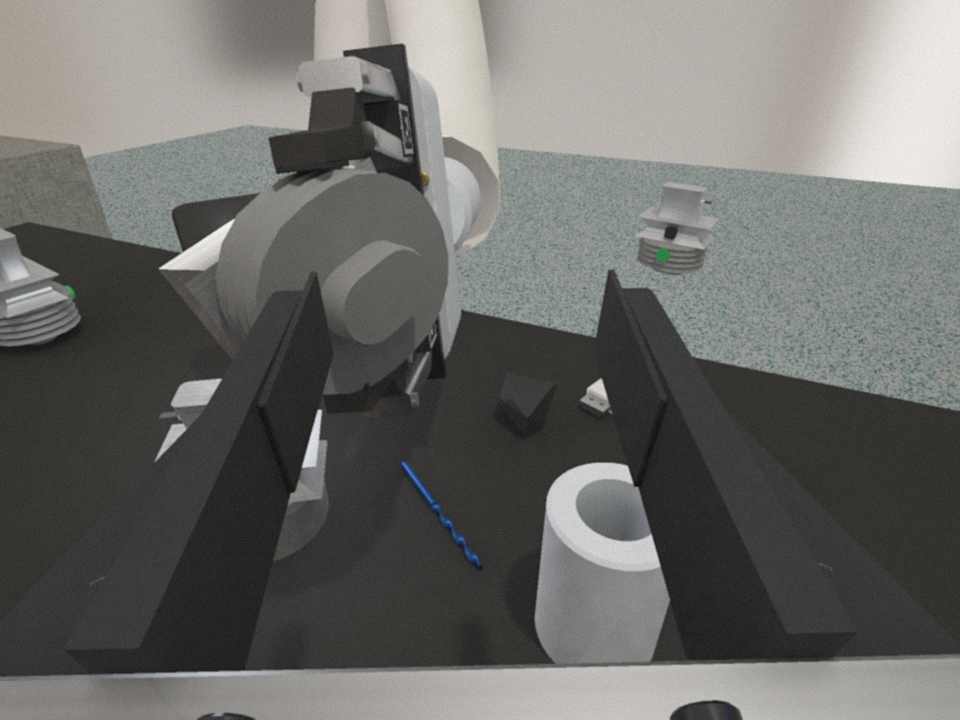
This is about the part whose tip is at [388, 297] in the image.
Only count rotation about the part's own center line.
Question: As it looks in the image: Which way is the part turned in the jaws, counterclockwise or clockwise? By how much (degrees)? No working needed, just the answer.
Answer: Counterclockwise, 23°
